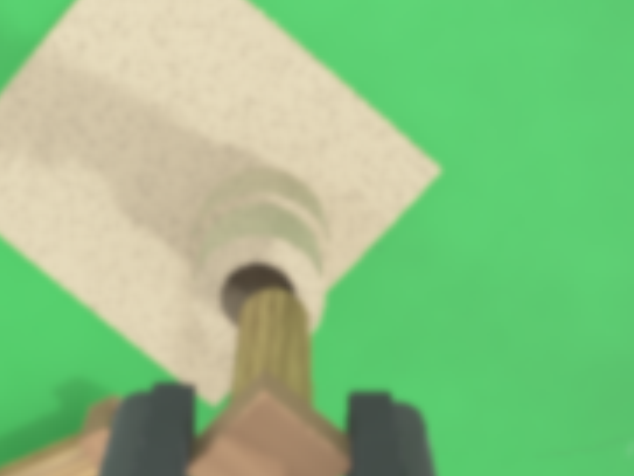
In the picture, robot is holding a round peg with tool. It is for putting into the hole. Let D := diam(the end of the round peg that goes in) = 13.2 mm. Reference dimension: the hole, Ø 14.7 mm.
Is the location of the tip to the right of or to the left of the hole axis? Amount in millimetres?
right, 3 mm
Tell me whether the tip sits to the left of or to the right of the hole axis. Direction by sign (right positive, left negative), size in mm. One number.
+3
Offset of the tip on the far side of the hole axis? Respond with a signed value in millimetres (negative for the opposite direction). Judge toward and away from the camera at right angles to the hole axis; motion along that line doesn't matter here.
+1
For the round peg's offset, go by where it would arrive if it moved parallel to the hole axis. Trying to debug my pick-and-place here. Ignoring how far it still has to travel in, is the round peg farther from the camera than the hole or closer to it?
Farther
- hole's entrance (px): [258, 298]
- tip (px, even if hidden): [274, 319]
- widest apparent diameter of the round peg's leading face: 56 px
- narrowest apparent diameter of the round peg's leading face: 51 px
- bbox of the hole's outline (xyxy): [219, 262, 296, 333]
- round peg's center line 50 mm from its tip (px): [269, 449]
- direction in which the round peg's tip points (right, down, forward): [0.12, -0.27, 0.96]
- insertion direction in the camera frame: [0.12, -0.27, 0.96]
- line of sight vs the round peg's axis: 23°
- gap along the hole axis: 7 mm
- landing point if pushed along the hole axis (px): [274, 305]
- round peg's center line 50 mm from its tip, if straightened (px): [271, 450]
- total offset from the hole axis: 3 mm
